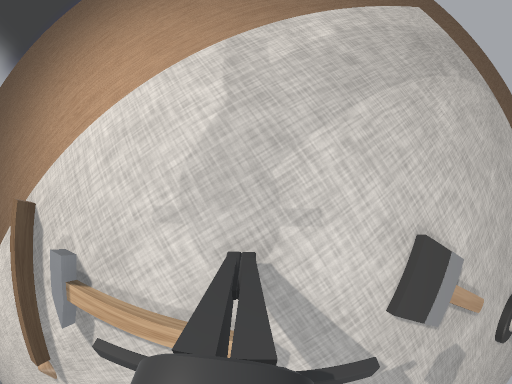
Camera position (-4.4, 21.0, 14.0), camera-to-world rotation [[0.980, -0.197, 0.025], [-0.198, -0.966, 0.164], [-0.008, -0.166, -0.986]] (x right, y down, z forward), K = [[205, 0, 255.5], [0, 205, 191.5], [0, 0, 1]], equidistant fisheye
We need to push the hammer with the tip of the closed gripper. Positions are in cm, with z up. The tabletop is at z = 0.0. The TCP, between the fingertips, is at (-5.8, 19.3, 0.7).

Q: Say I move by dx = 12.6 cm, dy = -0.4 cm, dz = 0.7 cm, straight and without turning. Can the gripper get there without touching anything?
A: Yes

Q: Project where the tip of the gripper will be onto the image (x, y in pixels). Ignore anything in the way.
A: (408, 217)
